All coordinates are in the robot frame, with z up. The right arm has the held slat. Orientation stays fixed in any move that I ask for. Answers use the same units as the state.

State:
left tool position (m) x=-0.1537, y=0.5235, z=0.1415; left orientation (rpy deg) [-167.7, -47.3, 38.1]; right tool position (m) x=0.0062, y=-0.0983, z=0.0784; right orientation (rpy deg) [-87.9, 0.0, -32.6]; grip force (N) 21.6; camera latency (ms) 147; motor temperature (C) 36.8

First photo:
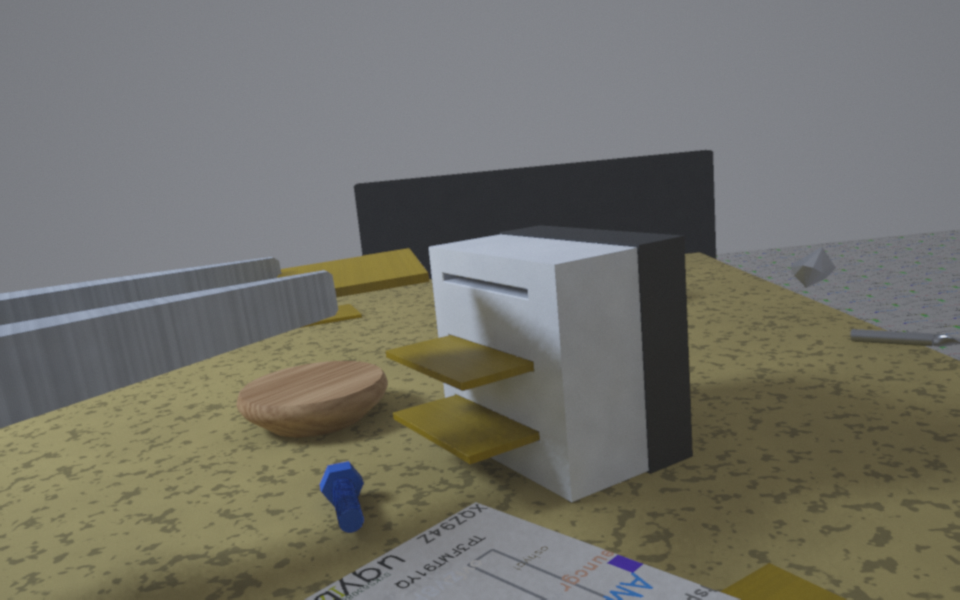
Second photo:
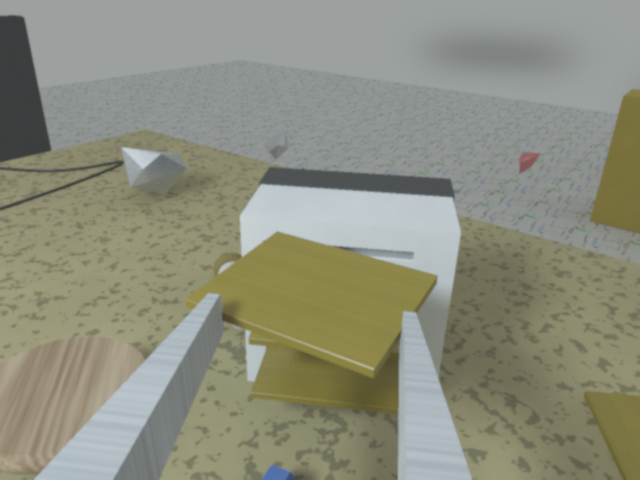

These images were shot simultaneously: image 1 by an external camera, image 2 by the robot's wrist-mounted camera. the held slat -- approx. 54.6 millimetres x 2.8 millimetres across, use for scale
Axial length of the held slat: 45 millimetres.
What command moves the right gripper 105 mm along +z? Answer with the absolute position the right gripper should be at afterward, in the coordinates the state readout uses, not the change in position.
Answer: x=0.0062, y=-0.0983, z=0.1834
